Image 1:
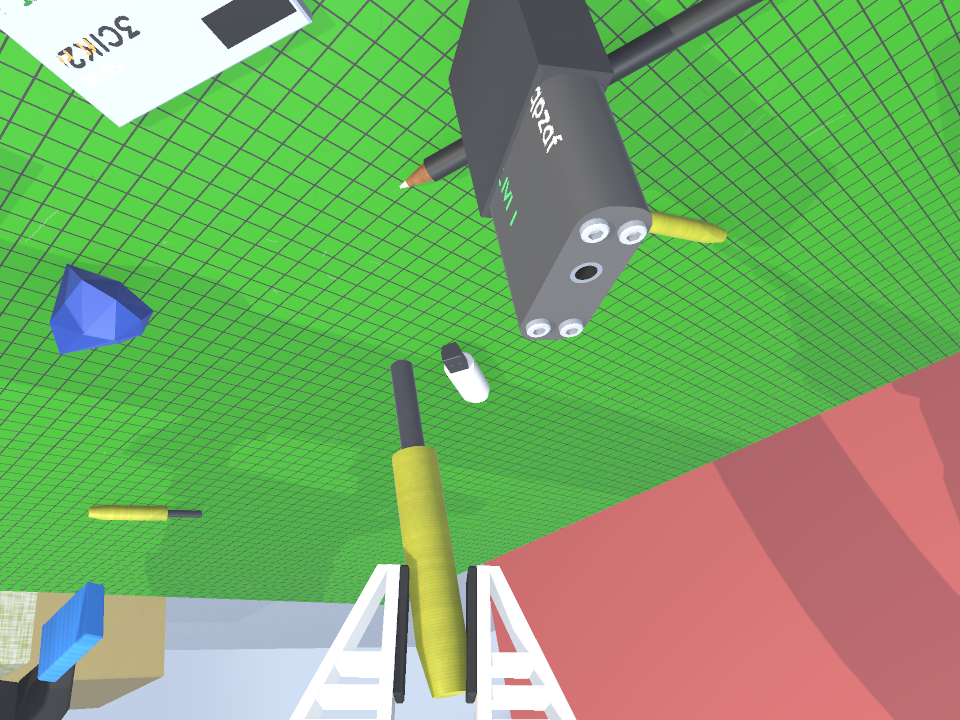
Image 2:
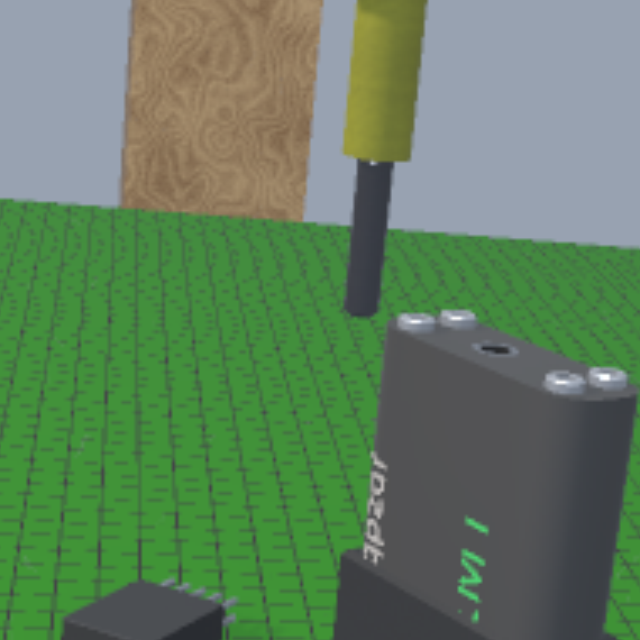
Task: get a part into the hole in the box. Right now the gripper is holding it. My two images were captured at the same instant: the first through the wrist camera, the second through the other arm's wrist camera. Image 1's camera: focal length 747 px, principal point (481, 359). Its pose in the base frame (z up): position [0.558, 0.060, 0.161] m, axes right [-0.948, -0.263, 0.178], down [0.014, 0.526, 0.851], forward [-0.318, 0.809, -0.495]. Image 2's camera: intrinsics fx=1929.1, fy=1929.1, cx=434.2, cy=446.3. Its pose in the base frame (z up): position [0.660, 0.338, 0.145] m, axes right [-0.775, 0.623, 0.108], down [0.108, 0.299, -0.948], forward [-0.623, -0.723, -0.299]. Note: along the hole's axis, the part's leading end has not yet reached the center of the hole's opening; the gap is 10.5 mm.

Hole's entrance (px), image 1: (586, 272)
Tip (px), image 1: (400, 363)
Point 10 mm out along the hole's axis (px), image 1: (600, 317)
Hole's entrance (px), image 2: (495, 349)
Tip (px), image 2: (360, 314)
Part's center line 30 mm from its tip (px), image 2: (387, 45)
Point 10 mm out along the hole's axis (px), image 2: (504, 274)
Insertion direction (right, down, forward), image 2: [-0.11, 0.95, 0.30]
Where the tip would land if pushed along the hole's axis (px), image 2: (351, 403)
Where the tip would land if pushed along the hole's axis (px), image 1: (393, 315)

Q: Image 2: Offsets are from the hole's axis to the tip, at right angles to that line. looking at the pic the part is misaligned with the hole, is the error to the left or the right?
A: to the left

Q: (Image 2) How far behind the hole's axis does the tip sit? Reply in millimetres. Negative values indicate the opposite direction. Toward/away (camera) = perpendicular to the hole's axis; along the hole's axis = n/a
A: -32.4

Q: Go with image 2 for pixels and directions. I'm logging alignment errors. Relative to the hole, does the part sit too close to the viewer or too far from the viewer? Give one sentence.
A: It sits too close to the viewer.
